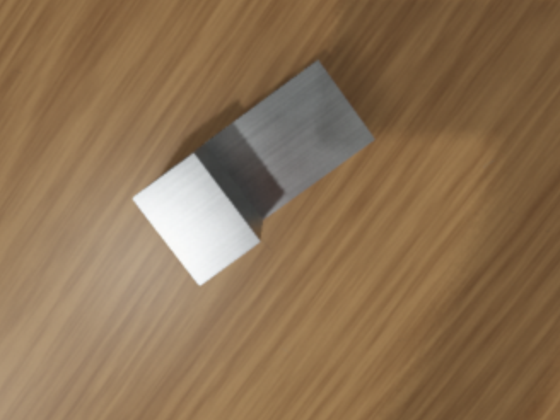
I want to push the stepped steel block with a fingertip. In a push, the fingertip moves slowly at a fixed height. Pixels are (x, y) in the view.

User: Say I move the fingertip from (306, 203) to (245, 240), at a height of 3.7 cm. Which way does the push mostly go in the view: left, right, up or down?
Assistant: left

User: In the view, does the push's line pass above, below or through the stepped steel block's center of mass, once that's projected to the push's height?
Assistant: Below it

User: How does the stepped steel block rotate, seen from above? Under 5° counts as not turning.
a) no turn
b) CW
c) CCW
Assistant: b
